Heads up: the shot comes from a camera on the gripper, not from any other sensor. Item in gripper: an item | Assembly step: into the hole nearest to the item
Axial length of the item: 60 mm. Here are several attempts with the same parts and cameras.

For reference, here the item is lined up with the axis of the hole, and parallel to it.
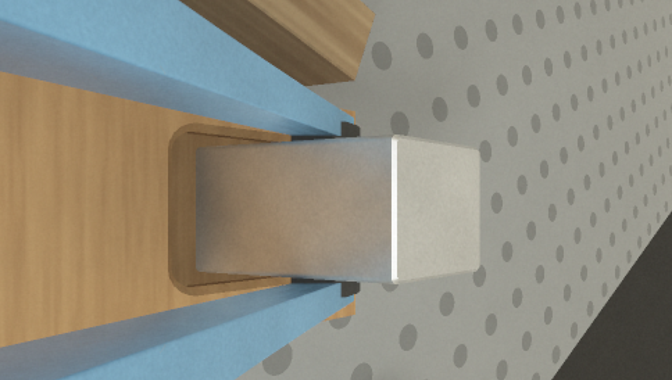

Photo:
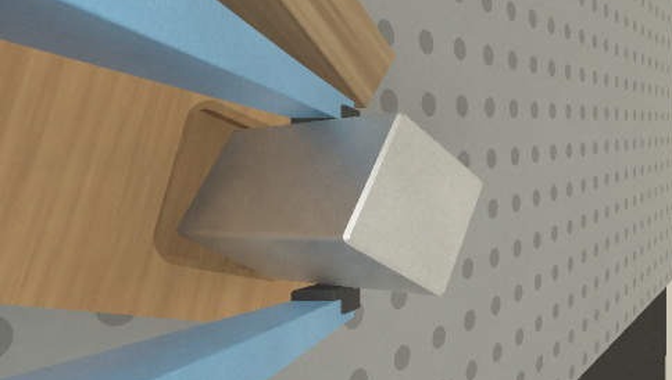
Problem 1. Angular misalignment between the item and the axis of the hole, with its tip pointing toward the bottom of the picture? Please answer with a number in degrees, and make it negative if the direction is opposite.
2
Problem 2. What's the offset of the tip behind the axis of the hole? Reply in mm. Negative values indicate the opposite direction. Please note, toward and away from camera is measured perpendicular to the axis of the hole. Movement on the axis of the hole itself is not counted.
1
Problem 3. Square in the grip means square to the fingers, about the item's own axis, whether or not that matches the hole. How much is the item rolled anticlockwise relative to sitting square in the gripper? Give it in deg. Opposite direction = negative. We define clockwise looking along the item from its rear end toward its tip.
-28
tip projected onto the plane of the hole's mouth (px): [247, 206]

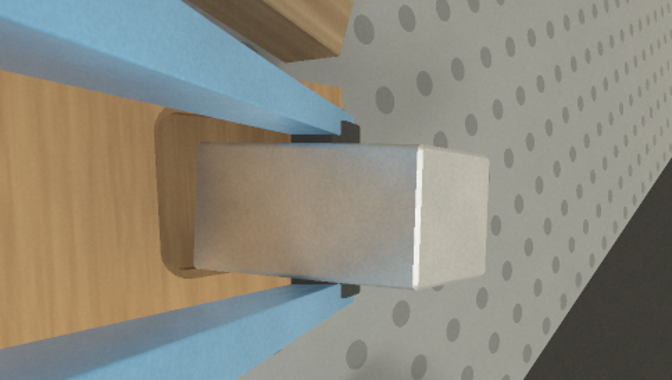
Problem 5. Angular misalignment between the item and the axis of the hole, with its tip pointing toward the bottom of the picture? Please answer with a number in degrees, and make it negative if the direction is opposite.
-3
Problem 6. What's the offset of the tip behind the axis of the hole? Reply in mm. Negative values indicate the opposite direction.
0
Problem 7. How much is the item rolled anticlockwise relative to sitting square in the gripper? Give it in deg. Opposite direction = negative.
0
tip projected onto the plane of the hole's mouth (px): [242, 205]

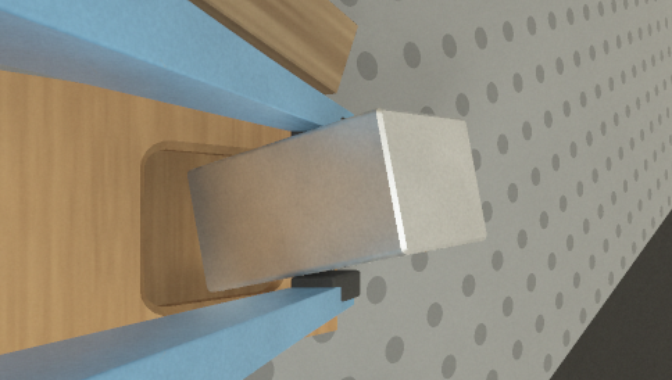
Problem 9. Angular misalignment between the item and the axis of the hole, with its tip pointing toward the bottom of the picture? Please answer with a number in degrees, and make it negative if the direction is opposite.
10
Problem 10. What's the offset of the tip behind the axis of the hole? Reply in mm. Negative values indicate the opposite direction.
4
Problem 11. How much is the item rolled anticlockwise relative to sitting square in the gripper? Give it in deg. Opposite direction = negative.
3
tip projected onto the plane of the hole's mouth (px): [242, 226]

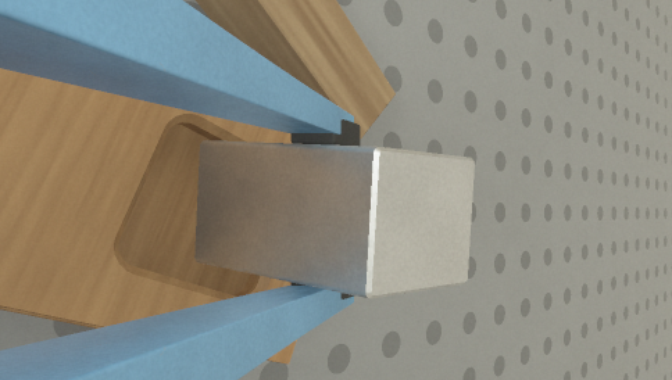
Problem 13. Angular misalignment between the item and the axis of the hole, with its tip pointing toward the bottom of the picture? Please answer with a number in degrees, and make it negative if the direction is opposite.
-4
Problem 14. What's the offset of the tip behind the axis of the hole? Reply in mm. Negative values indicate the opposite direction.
5
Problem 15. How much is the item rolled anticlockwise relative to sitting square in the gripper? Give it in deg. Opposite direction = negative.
0
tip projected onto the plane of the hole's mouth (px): [238, 202]

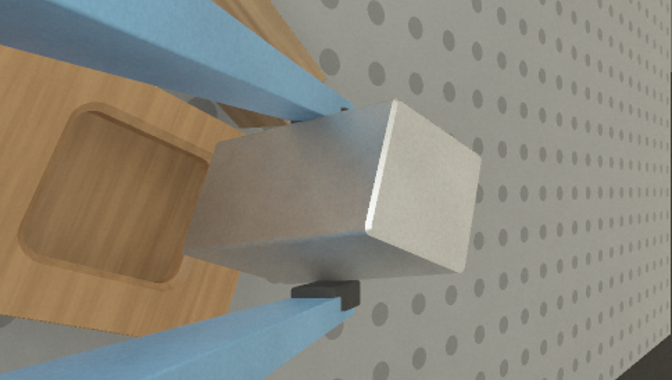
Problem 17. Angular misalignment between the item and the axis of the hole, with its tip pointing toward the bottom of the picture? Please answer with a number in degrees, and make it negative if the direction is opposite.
6
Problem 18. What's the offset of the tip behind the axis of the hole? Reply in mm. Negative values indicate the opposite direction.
12
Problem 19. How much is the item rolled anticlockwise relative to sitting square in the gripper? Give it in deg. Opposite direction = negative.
-21
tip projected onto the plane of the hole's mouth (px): [181, 214]

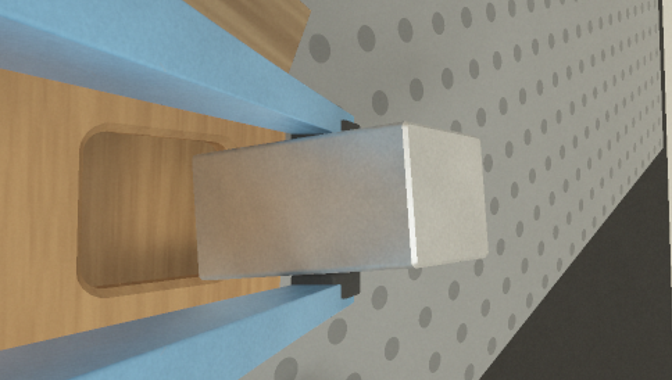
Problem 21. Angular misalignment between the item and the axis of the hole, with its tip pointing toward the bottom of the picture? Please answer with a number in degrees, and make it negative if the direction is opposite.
8
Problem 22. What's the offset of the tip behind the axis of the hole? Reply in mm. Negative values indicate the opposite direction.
7
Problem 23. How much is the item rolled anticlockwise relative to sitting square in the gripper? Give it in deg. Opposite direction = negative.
0
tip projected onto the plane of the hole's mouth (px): [195, 212]

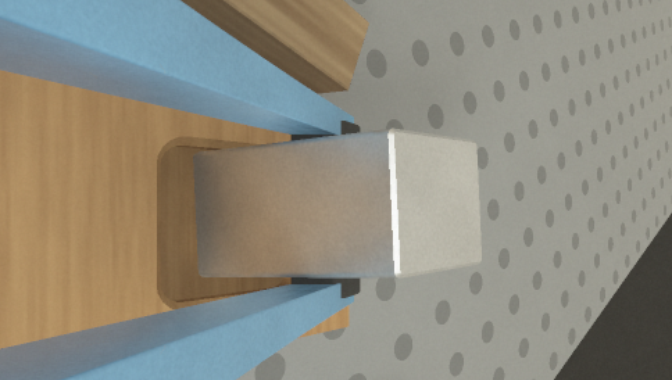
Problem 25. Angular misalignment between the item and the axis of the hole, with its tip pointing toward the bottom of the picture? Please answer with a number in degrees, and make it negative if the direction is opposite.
2
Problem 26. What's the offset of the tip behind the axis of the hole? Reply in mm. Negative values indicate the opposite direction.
2
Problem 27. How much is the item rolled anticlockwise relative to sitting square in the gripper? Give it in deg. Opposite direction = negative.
1
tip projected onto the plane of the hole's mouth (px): [249, 213]
